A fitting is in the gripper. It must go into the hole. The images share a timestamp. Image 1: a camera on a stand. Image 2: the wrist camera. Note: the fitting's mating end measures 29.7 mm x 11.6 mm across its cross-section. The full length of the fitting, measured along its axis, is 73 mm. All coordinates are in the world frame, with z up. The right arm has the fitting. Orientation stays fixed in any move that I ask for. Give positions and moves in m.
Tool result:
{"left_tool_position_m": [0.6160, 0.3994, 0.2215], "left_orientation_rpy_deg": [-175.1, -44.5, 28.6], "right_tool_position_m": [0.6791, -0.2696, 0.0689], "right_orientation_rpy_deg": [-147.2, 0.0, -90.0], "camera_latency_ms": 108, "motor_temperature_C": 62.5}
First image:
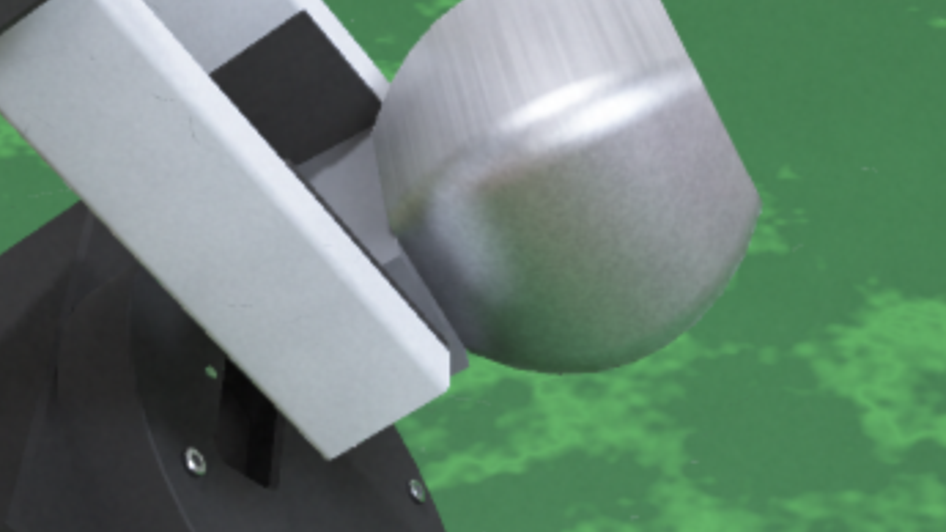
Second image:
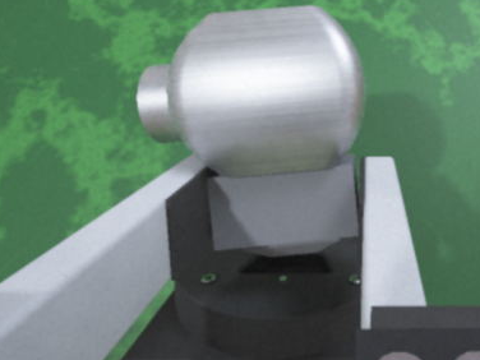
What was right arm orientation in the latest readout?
[-147.2, 0.0, -90.0]
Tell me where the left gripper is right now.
[0.6160, 0.3994, 0.2215]
